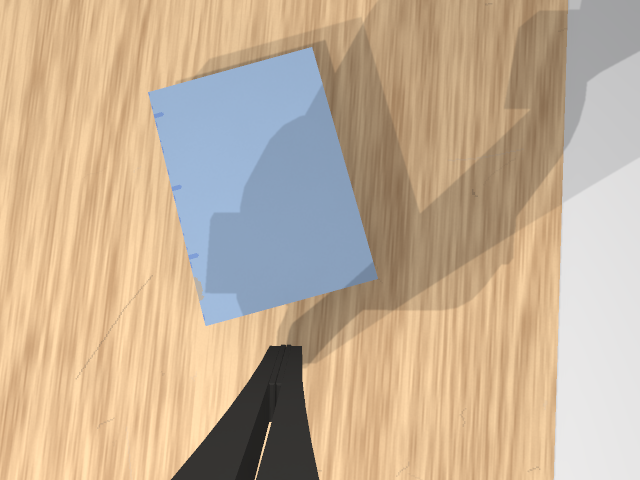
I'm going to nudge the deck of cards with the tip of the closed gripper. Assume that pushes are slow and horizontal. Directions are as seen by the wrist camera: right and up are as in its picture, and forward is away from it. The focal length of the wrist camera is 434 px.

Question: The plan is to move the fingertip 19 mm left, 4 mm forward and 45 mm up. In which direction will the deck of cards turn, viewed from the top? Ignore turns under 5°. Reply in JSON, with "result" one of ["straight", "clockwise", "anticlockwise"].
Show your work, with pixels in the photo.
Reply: The push goes from [286, 360] to [233, 232].
In the photo, it goes mostly up.
The center of mass is at [263, 188].
The push's line passes left of the center of mass.
Pushing up, left of the center of mass, turns it clockwise.
Answer: {"result": "clockwise"}

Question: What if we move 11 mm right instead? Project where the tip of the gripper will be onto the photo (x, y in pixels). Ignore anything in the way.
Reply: [317, 360]
